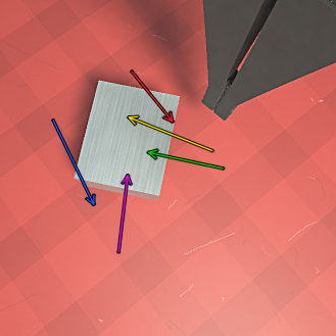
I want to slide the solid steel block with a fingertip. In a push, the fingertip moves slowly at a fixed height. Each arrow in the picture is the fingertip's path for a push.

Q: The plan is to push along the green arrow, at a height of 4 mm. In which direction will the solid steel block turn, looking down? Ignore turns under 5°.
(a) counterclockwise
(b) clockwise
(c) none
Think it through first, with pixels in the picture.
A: The push goes from (223, 168) to (148, 152).
In the picture, it goes mostly left.
The center of mass is at (129, 143). Projected to the push's height, it's at (130, 148).
The push's line passes through the center of mass.
Pushing left, through the center of mass, slides it with almost no turn.
Answer: c
